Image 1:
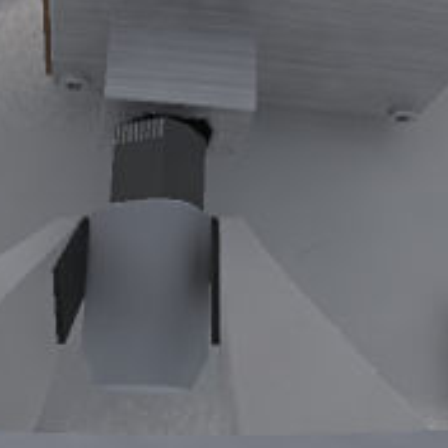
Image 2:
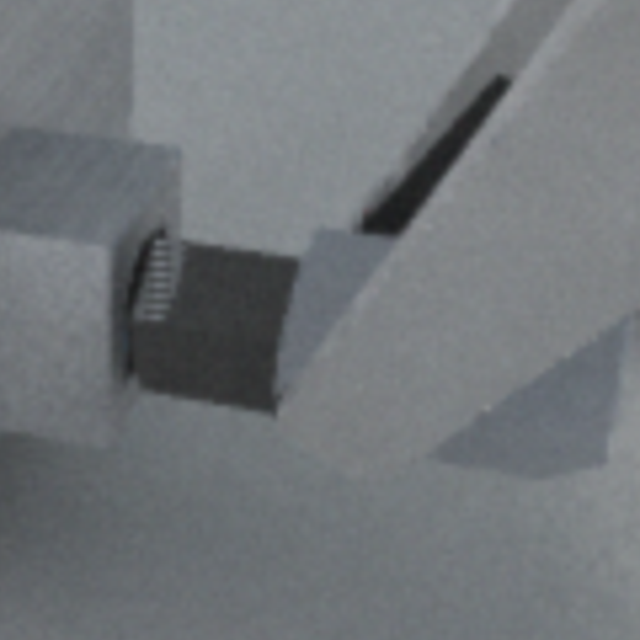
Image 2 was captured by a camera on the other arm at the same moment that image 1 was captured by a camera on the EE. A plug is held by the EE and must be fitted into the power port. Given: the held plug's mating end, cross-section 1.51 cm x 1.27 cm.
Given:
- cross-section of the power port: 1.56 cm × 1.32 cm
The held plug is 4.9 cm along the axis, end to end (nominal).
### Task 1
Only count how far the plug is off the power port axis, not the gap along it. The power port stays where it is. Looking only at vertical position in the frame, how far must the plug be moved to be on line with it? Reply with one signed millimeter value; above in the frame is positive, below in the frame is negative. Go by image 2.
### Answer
+1.0 mm
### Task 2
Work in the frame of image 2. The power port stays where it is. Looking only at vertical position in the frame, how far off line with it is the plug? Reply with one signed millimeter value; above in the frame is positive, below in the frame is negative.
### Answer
-1.0 mm
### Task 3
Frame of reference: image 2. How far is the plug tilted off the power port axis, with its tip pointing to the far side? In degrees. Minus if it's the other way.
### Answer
0
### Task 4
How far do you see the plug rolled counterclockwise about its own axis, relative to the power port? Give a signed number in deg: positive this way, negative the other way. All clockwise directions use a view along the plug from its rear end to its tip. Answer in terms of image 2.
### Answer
34
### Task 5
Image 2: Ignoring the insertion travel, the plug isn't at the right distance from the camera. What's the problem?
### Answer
It's too close to the camera.
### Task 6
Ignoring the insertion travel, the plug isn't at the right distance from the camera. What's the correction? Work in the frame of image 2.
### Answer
Move it farther from the camera.
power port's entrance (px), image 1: [172, 130]
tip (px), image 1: [156, 132]
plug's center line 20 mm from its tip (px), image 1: [150, 232]
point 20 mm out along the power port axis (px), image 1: [167, 229]
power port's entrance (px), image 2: [147, 295]
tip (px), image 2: [149, 305]
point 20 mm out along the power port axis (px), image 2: [327, 324]
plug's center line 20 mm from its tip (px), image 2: [331, 335]
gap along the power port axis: 1.1 mm
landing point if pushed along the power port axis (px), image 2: [139, 303]
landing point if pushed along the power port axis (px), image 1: [156, 127]
